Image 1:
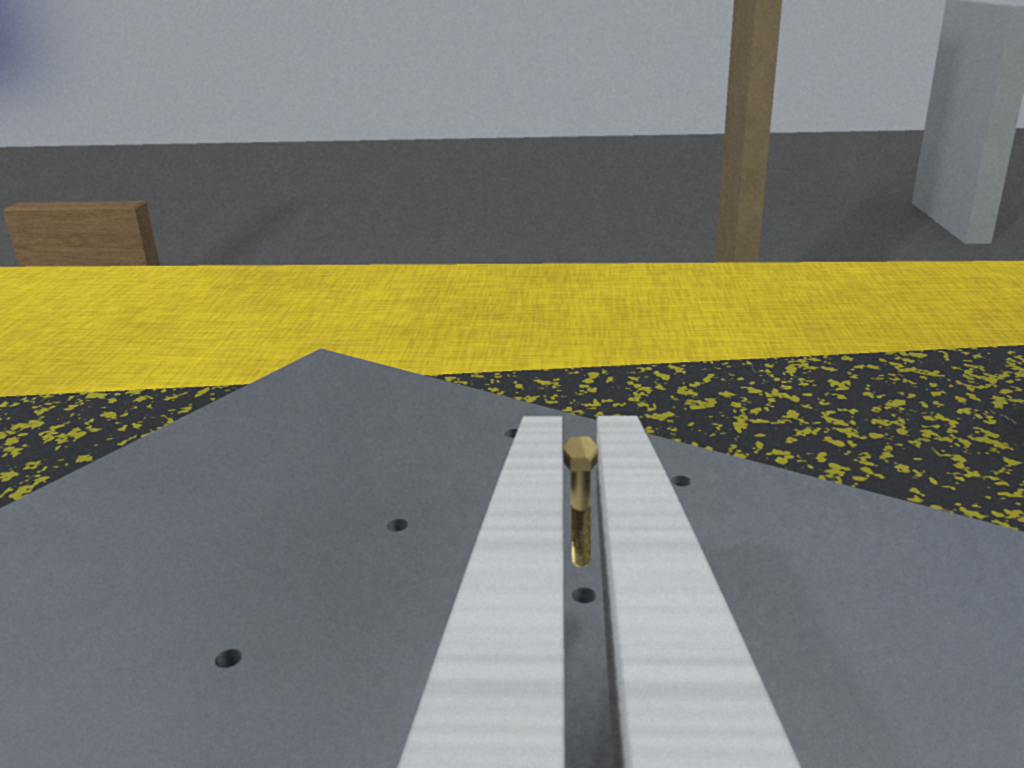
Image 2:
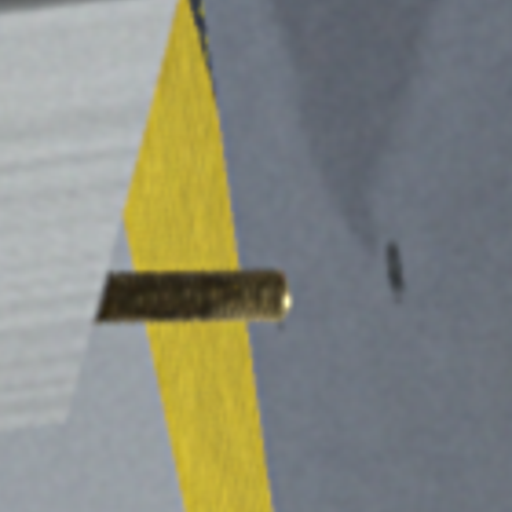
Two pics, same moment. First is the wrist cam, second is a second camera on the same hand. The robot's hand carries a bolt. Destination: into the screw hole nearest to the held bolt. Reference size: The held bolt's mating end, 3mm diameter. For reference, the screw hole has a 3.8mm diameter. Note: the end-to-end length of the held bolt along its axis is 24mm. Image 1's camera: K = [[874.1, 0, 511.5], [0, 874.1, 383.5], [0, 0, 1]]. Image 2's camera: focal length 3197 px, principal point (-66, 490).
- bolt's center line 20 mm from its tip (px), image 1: (580, 466)
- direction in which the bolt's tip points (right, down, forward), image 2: [0.96, -0.03, 0.27]
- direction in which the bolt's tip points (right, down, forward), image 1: [0.06, 0.77, 0.64]
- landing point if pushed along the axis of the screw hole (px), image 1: (581, 593)
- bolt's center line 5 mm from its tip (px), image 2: (194, 296)
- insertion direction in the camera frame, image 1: [0.03, 0.90, 0.44]
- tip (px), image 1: (581, 559)
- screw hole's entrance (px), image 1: (584, 595)
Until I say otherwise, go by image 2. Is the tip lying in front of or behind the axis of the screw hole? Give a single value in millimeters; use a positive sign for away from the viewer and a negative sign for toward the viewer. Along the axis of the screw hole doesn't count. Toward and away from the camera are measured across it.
0.1
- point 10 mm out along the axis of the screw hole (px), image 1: (584, 542)
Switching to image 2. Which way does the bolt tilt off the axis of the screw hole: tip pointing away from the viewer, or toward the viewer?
away
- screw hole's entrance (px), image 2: (394, 269)
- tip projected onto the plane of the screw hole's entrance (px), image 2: (395, 279)
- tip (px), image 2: (280, 295)
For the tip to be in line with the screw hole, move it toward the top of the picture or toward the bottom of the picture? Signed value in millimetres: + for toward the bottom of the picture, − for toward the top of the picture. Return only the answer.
-0.5
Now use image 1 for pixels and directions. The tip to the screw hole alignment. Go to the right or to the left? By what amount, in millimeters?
right, 0.4 mm
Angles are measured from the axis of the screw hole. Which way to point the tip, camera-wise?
Toward the camera.
